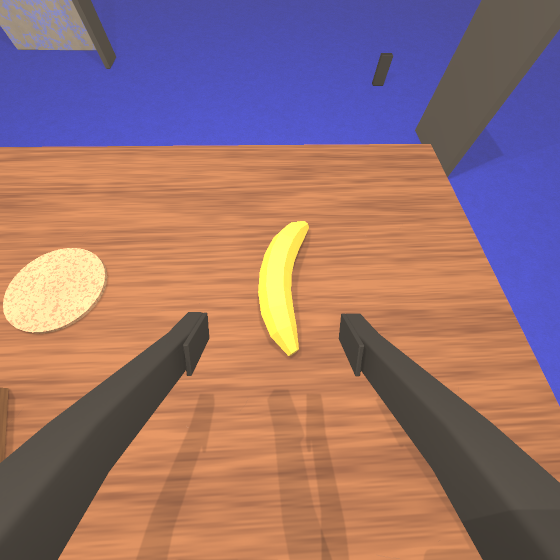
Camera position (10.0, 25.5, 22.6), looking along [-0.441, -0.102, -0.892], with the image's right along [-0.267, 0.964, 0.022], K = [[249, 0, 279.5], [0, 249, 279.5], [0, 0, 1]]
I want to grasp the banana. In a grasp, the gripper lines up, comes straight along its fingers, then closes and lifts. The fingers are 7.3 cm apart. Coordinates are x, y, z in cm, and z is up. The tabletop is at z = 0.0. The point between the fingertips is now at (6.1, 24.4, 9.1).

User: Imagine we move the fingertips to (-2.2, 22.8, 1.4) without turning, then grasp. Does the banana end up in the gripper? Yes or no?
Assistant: Yes

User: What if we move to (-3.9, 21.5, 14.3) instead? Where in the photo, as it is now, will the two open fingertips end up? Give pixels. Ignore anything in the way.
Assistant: (208, 115) and (338, 118)

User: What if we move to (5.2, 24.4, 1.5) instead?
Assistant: (234, 341) and (320, 341)

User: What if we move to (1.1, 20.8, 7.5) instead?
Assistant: (194, 252) and (296, 253)

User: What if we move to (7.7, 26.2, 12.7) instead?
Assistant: (212, 348) and (398, 348)

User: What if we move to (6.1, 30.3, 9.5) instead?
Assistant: (313, 353) and (453, 354)

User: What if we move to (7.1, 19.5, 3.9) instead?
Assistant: (157, 339) and (255, 339)

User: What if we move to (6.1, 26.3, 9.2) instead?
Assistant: (240, 333) and (373, 334)
